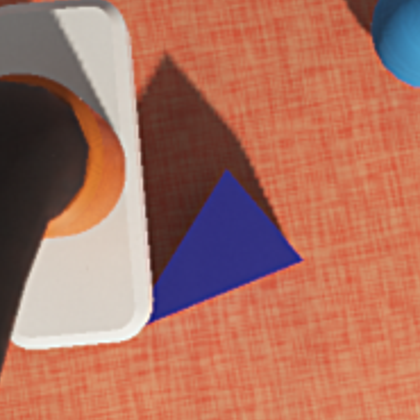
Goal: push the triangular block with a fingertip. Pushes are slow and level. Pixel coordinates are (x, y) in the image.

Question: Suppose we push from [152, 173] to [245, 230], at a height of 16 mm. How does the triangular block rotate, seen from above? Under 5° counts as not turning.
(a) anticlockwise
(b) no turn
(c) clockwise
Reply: c
